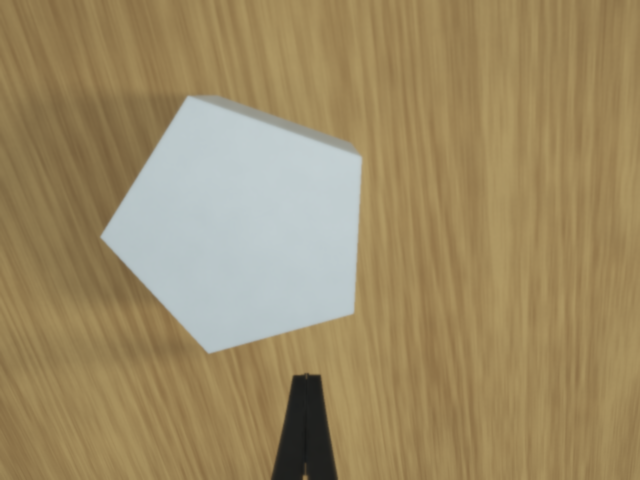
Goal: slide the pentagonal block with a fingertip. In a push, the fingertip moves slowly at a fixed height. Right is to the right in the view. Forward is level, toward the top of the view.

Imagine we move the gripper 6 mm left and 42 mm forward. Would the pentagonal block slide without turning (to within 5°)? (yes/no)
no

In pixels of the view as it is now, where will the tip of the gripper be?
[286, 263]

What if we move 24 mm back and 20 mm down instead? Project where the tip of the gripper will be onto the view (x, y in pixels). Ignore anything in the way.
[308, 399]

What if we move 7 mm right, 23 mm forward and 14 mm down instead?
[327, 298]
